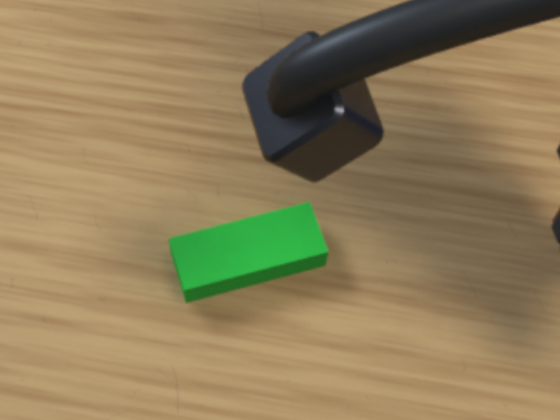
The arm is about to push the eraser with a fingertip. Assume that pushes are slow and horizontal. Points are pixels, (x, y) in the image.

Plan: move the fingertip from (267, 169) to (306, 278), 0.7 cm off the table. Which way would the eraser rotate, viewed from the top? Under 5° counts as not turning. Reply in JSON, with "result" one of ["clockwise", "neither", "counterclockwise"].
{"result": "clockwise"}
